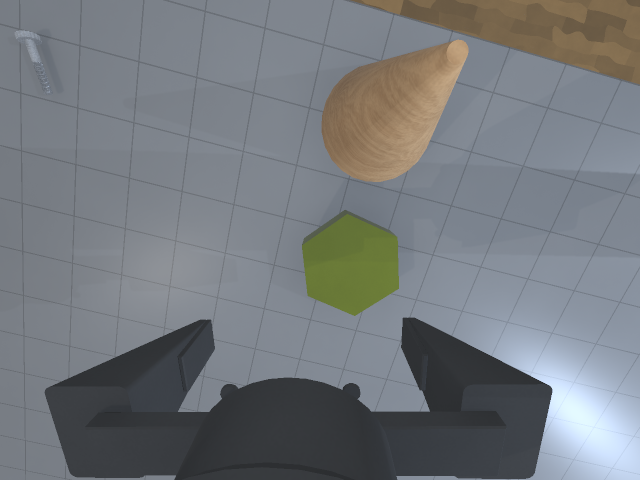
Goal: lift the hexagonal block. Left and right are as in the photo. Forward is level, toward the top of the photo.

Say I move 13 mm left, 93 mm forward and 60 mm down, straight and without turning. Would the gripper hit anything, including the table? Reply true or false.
true

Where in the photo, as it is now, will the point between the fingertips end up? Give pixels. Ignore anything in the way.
(290, 153)

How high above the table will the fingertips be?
22 mm

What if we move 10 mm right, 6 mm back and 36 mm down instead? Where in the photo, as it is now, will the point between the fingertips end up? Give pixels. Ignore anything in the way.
(326, 309)

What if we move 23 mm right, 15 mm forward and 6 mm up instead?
(353, 313)

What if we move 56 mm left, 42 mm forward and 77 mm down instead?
(238, 225)

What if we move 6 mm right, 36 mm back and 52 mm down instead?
(320, 336)
